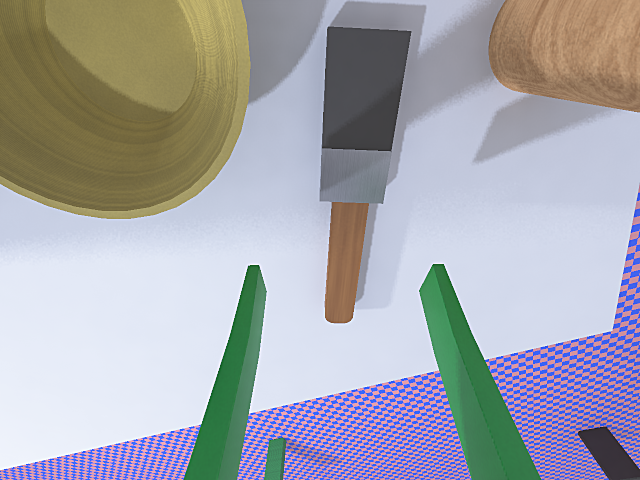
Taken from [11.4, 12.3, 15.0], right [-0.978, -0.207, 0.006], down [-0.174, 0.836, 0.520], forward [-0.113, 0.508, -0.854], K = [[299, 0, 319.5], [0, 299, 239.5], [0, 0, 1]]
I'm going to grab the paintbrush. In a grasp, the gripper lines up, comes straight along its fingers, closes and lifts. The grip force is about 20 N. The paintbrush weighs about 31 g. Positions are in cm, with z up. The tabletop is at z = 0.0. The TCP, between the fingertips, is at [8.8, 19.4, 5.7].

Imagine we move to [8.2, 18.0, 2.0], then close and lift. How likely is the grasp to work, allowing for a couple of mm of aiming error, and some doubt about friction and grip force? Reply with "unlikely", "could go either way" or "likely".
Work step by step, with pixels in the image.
Open fingertips: [291, 211] and [424, 210]
Their height above the table: 2.0 cm
Way in: clear.
Between the pads: nothing. They close 0.5 cm short of it.
Answer: unlikely
